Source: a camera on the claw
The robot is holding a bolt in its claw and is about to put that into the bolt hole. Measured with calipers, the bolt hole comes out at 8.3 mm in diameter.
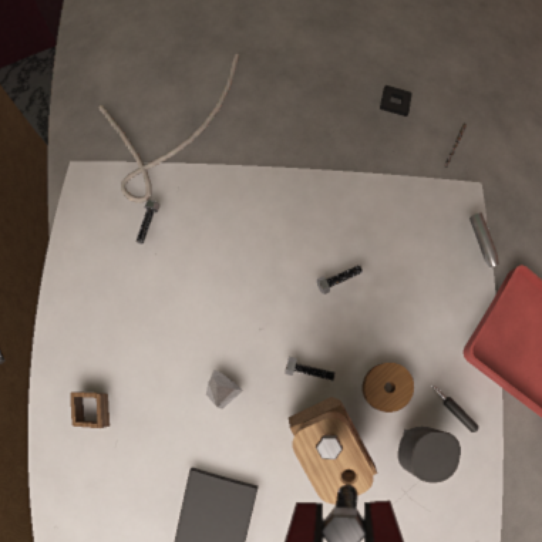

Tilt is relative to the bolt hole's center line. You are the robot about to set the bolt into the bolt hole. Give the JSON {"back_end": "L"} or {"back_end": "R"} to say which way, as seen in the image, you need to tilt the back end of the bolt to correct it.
{"back_end": "R"}

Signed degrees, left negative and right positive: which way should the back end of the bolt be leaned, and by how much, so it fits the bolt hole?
+3°

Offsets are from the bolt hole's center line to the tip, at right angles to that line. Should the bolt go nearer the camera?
No
